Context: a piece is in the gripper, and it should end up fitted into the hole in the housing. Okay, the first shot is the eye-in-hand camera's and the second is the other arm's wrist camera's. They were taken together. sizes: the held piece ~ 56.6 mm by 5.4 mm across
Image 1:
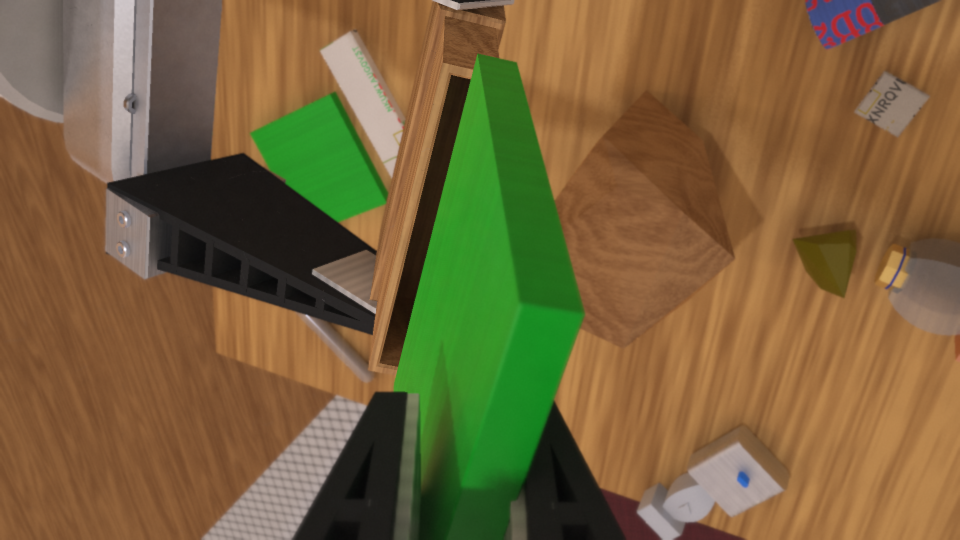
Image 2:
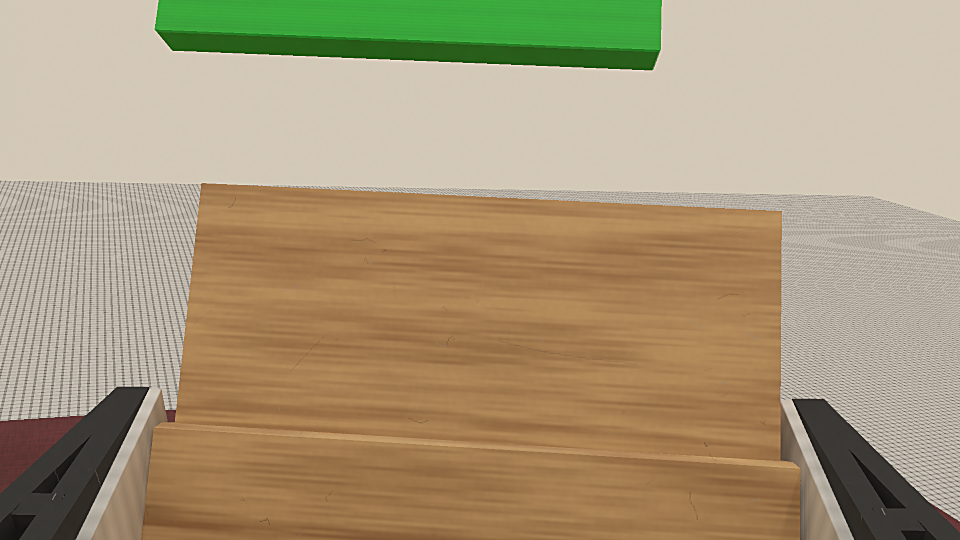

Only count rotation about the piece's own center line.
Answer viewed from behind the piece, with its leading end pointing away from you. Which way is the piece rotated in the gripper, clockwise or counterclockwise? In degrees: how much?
Clockwise, 13°
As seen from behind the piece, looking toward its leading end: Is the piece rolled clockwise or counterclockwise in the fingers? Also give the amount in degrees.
Clockwise, 13°
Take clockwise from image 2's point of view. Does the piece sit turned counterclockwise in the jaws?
Yes
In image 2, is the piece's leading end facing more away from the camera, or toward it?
Toward
